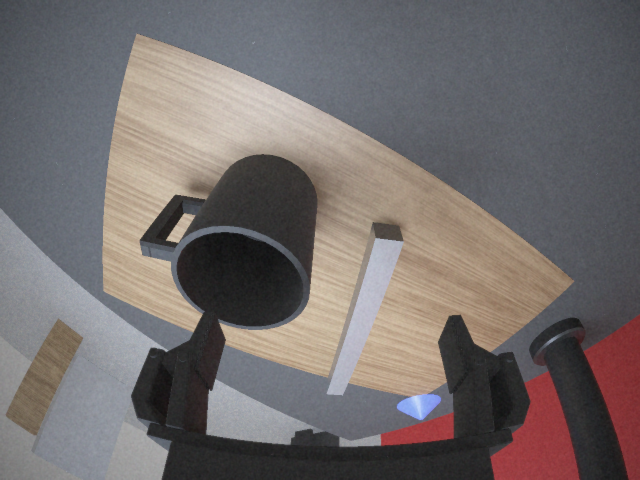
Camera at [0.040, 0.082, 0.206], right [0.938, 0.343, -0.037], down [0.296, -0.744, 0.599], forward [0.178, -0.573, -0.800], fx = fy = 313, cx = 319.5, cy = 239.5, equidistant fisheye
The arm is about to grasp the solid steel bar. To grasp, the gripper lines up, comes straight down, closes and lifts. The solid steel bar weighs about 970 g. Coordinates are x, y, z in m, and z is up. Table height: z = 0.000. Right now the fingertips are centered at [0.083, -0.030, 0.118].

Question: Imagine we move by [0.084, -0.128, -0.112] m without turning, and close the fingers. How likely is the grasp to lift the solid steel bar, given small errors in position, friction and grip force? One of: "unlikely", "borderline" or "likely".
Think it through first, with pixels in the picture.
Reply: Open fingertips: [310, 330] and [411, 329]
Their height above the table: 0.006 m
Way in: clear.
The fingers overlap it by 0.015 m from their tips.
Width at the pads: 0.024 m
Once gripped, the pads press on it about 5° from head-on.
Weight: about 970 g
Center of mass: [354, 333], 0.002 m horizontally from the middle of where it's gripped
The pads can hold that.
Answer: likely
